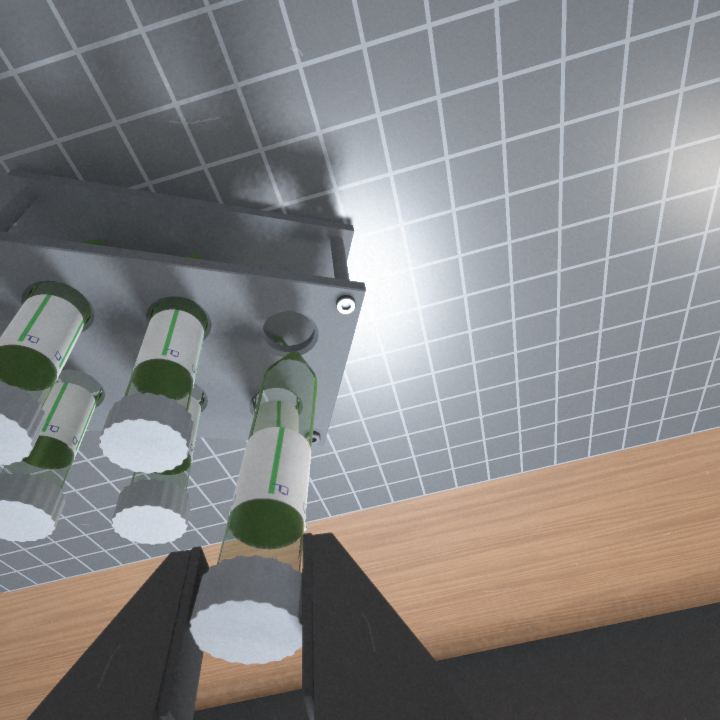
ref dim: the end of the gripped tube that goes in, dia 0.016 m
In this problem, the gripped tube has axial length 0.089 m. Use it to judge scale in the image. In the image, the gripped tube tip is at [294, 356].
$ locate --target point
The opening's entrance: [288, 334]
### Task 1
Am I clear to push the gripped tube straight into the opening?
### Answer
Not yet. Swing the gripped tube's back end 6° to the right and 8° further from the camera, pivoting on its tip. Shift the gripped tube 2.0 mm to the left and 3.3 mm nearer to the camera. Then slide it straight in.
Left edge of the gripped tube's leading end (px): [288, 356]
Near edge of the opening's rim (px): [288, 313]
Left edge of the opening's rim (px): [262, 334]
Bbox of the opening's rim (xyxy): [262, 313, 314, 354]
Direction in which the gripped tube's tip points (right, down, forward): [-0.02, -0.54, 0.84]
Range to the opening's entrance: 16.7 cm
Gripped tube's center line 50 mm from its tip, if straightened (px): [296, 488]
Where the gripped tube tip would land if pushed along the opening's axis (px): [294, 342]
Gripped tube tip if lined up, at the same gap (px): [288, 348]
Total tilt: 10°
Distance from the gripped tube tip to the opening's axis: 3.8 mm
